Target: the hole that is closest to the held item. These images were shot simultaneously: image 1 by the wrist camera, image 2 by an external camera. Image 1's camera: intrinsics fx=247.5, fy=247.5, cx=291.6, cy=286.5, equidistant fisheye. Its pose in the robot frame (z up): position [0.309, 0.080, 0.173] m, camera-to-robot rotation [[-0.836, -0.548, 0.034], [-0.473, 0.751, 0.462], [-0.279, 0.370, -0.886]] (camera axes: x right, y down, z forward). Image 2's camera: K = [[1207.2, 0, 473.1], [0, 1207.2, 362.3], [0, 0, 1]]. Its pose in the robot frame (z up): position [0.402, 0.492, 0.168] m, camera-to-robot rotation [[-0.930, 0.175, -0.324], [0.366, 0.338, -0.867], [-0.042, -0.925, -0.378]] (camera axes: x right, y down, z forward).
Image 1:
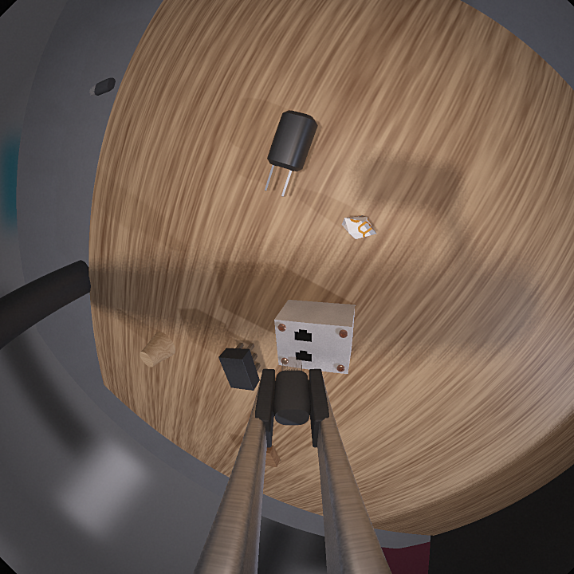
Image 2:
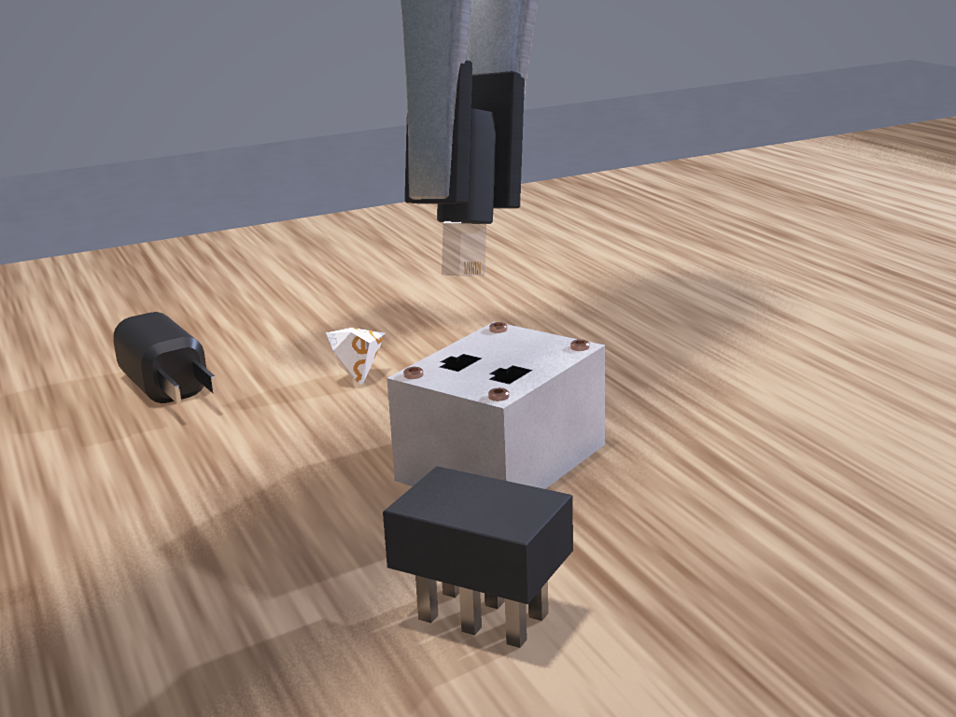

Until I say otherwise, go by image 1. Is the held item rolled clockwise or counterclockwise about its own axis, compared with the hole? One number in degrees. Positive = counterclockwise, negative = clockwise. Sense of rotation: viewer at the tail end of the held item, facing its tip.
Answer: -2

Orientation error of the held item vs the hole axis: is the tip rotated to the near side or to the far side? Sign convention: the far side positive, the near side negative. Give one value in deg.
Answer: 13

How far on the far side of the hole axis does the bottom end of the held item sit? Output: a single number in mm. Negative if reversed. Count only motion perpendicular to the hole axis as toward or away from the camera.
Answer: 2.4

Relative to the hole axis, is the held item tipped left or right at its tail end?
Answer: Right

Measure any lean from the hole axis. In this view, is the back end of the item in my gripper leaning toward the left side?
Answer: No
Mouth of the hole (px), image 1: (303, 336)
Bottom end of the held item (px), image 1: (292, 364)
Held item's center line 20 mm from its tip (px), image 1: (292, 383)
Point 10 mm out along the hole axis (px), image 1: (299, 344)
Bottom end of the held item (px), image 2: (463, 275)
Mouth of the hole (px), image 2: (460, 362)
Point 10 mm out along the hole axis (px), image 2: (459, 331)
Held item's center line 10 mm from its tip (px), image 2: (464, 240)
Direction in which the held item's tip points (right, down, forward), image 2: [-0.03, 1.00, 0.09]
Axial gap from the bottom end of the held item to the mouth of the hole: 27.5 mm
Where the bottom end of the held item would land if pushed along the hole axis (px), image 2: (467, 364)
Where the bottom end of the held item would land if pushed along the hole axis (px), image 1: (302, 339)

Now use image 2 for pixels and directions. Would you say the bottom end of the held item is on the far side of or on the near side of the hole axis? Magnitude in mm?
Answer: 1.7 mm to the near side
